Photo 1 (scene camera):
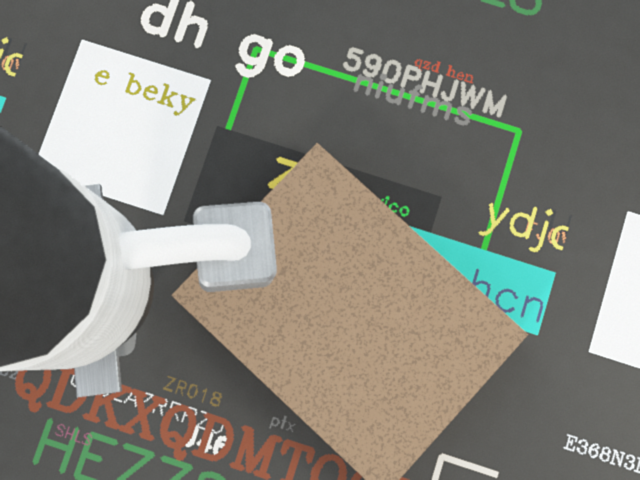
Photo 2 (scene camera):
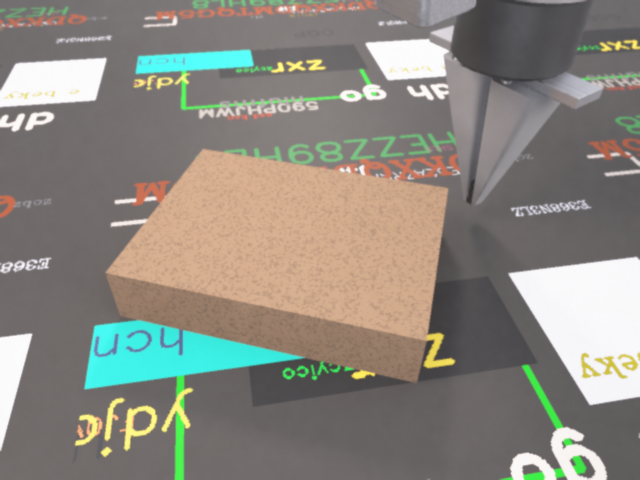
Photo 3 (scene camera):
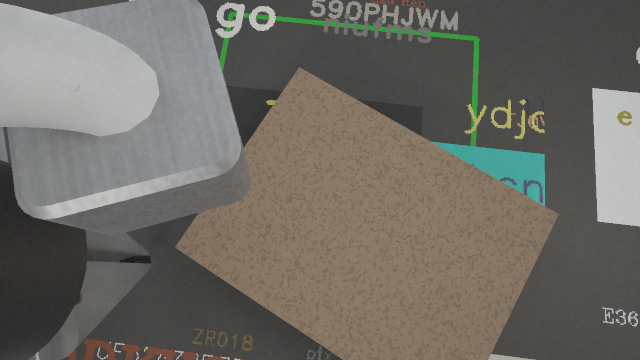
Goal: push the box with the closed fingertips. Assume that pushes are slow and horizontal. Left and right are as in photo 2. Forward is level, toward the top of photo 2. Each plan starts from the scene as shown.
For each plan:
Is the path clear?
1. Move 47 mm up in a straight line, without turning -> Yes.
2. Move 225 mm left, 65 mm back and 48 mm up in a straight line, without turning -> No.
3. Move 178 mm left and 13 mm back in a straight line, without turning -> No.
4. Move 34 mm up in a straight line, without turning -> Yes.
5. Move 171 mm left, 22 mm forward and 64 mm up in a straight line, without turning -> Yes.
